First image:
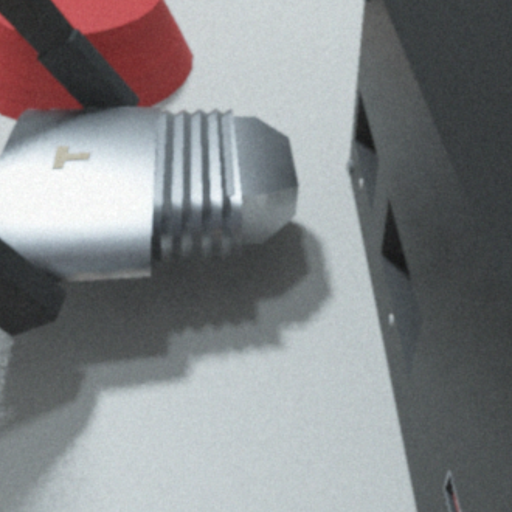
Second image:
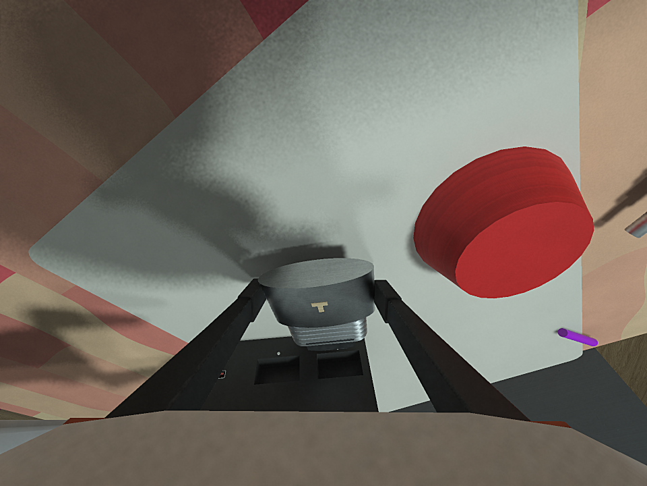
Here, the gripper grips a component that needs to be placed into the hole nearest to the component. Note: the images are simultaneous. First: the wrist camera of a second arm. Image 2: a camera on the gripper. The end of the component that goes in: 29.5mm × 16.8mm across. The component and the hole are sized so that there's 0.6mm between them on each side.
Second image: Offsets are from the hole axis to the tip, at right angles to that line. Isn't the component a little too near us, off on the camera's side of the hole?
No
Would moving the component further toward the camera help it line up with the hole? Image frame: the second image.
Yes
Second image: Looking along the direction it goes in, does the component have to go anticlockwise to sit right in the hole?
Yes
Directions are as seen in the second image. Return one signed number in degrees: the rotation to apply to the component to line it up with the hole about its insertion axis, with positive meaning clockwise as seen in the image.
-2
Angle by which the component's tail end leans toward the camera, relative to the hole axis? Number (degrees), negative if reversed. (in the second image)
3
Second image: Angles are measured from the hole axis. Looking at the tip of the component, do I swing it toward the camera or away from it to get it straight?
Toward
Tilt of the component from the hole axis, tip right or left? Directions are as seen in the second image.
Right
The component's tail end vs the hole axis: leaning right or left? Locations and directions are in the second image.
Left
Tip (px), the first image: (292, 175)
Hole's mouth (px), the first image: (365, 148)
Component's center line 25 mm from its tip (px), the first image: (195, 179)
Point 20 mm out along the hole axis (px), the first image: (289, 150)
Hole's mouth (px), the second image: (339, 364)
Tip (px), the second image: (332, 342)
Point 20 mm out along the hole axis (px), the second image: (338, 349)
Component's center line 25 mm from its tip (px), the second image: (327, 322)
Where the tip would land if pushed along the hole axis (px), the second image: (333, 356)
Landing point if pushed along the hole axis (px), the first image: (365, 173)
